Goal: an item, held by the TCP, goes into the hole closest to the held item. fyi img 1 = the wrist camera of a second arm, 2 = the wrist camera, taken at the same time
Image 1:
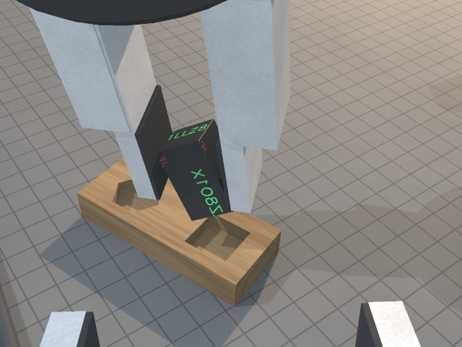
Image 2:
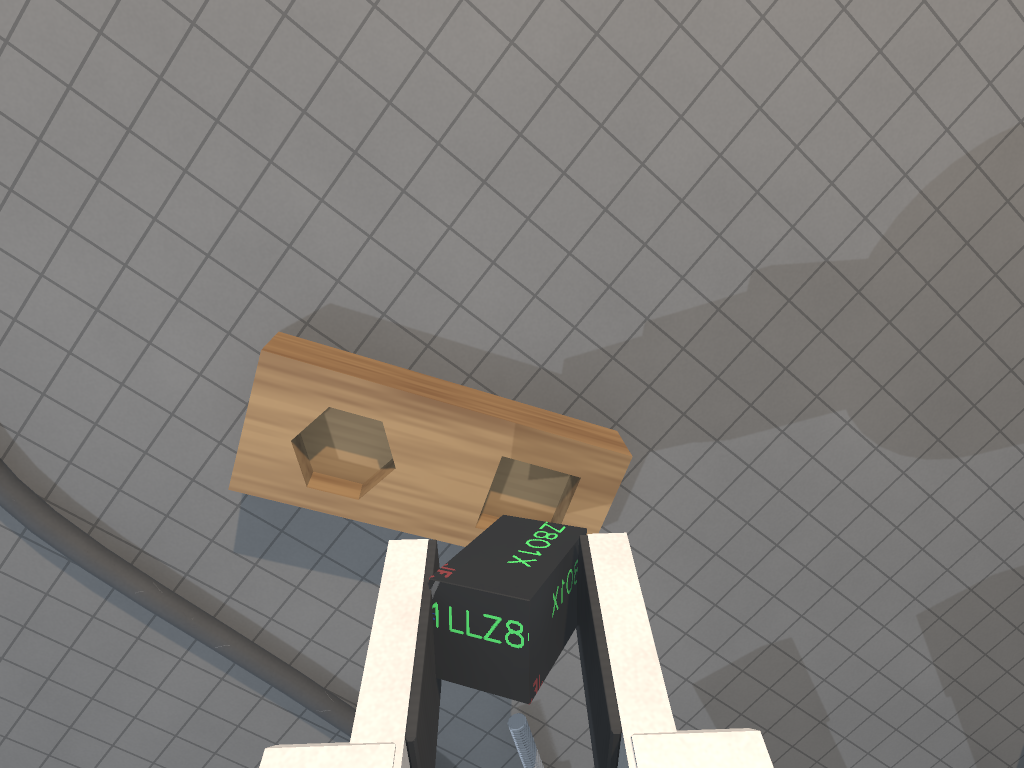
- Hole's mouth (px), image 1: (217, 237)
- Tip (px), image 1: (219, 203)
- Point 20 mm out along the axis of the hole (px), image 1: (218, 203)
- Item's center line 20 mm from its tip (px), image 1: (197, 160)
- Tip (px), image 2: (543, 562)
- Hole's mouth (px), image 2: (527, 502)
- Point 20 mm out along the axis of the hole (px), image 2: (538, 551)
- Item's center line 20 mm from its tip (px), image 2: (504, 608)
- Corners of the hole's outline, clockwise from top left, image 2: (501, 456), (580, 477), (551, 546), (475, 527)
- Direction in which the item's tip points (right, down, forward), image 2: [0.40, -0.16, 0.90]
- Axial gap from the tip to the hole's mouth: 22 mm
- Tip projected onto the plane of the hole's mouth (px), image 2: (531, 507)
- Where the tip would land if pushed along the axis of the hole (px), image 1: (218, 240)
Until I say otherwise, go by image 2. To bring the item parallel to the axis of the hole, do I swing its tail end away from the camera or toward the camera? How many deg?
16.1 degrees away
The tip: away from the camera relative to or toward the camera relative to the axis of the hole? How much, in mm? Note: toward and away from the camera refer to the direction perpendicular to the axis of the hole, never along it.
2 mm away
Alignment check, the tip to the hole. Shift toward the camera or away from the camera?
Toward
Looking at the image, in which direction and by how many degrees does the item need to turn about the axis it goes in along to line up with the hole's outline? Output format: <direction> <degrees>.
clockwise 21.0
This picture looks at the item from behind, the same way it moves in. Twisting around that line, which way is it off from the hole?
Counterclockwise.
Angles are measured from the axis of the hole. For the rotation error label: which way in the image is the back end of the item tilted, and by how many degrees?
Left, 25.9°
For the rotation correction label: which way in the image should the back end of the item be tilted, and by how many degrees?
Right, 25.9°
